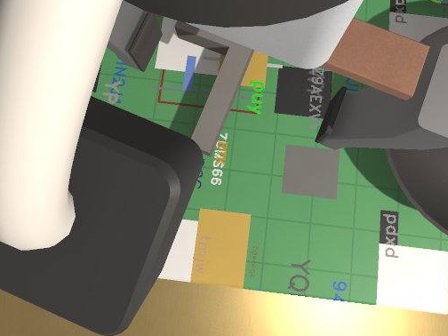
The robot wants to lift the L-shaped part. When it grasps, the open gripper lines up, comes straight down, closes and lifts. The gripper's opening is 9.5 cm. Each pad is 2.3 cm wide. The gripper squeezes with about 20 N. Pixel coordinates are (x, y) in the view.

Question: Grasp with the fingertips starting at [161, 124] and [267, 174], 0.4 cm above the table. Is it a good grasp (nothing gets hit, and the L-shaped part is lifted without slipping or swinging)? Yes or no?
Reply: Yes
